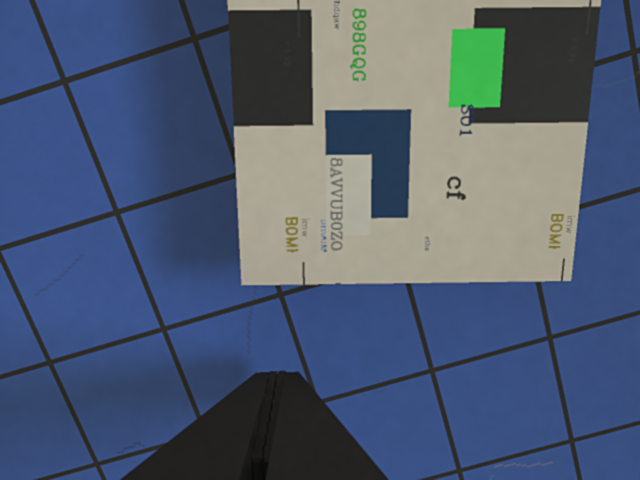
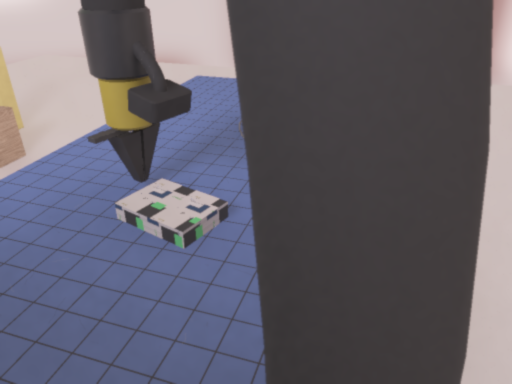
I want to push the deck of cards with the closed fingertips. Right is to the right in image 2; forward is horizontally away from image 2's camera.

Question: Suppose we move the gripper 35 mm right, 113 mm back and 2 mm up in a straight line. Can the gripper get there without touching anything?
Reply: No
